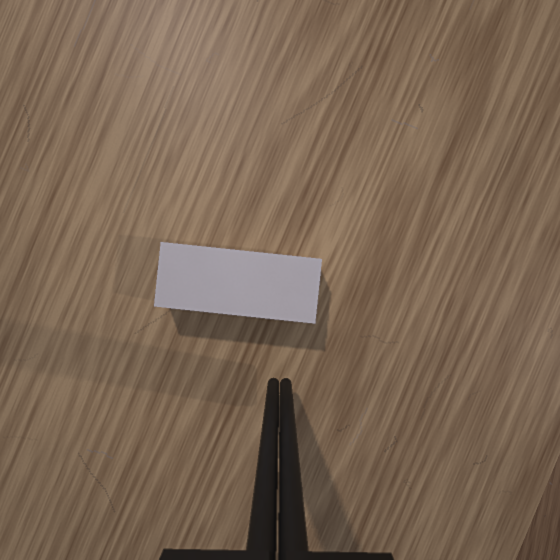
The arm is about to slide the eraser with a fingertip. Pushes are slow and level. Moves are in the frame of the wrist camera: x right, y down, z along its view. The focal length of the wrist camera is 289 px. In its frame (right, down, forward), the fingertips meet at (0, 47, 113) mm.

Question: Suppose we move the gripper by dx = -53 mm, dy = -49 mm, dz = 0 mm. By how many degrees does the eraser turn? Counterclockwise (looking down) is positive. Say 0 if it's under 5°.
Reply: -22

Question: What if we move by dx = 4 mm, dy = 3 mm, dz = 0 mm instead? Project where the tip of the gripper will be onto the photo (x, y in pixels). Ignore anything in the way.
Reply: (288, 408)

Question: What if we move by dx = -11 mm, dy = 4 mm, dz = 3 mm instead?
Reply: (250, 406)
